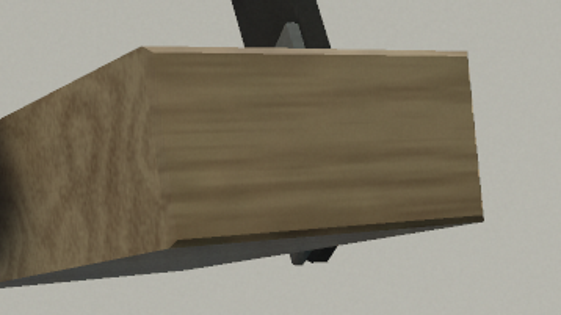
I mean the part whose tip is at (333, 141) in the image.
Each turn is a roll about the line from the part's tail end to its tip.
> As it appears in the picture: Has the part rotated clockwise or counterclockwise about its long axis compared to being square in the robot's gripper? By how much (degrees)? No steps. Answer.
4° counterclockwise
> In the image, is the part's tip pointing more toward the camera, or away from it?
toward
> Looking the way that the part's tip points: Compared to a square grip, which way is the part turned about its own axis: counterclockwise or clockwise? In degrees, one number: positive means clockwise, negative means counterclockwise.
4
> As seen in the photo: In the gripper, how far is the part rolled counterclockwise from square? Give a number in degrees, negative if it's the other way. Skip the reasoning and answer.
4
